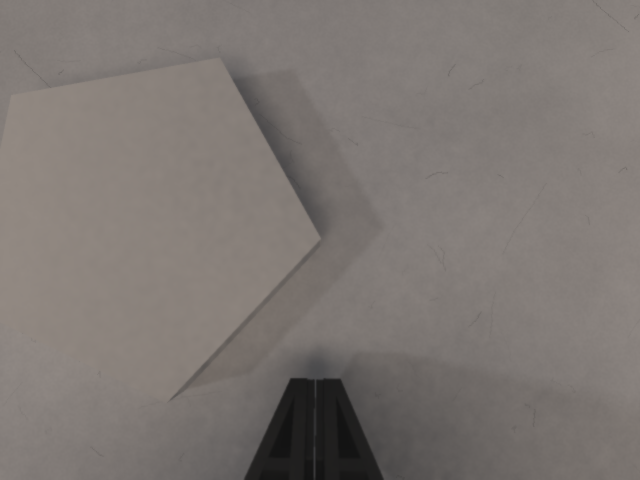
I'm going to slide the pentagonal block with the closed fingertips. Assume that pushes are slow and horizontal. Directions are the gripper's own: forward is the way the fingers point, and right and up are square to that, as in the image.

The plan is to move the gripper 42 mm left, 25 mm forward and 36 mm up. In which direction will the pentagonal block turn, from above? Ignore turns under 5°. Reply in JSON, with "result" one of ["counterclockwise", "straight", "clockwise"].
{"result": "straight"}

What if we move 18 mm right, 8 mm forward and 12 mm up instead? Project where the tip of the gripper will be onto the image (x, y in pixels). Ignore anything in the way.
(390, 342)
